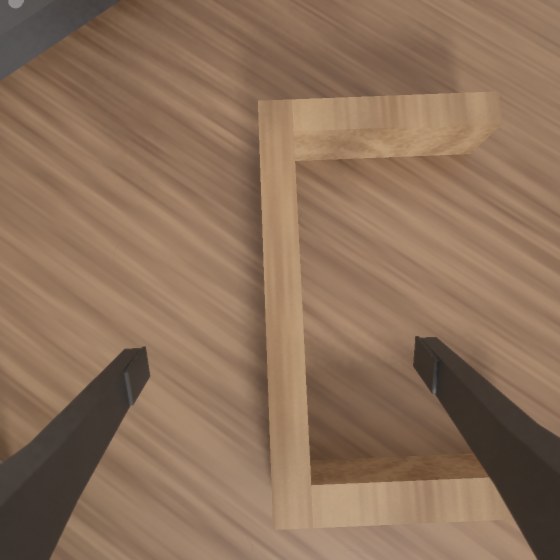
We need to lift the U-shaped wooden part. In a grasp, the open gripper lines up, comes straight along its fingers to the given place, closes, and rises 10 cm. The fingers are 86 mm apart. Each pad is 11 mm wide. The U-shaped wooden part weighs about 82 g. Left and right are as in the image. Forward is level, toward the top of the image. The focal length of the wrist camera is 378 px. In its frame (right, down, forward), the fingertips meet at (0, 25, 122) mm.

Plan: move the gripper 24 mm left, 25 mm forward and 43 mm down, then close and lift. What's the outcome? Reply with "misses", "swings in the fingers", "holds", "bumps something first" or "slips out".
holds
